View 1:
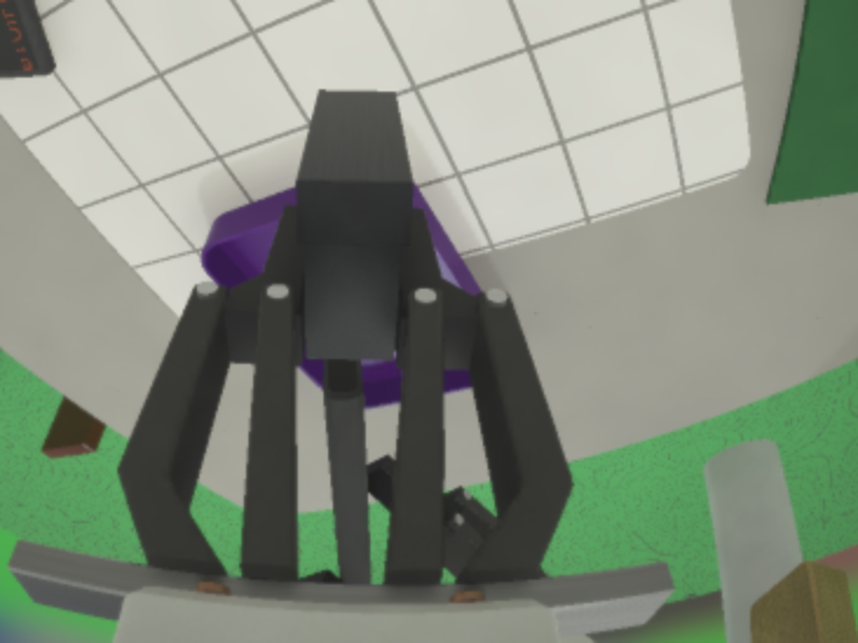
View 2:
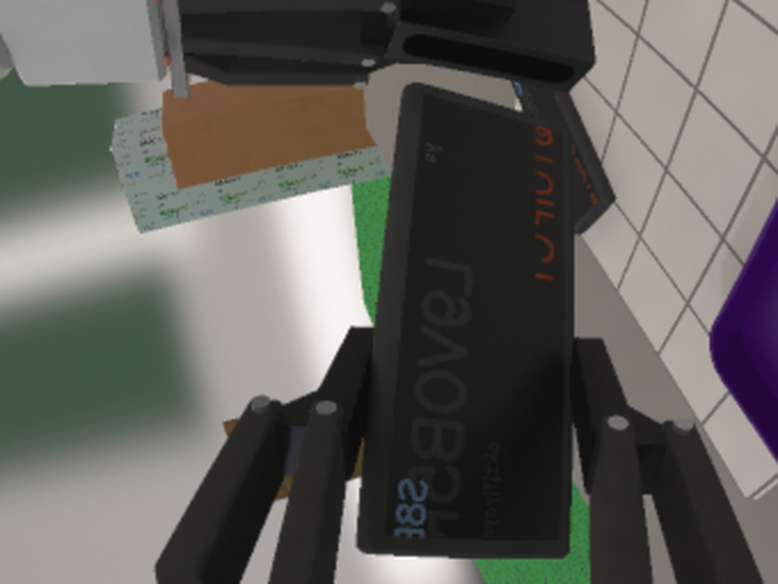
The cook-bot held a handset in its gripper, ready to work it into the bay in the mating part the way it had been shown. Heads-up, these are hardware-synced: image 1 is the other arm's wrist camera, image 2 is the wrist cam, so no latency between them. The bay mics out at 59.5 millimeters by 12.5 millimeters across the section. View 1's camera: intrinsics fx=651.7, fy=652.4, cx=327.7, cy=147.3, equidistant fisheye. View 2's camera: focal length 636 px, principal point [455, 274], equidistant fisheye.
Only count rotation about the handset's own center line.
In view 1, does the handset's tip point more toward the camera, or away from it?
toward

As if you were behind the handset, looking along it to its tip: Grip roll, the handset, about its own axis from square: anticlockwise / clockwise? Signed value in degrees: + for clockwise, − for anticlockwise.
22
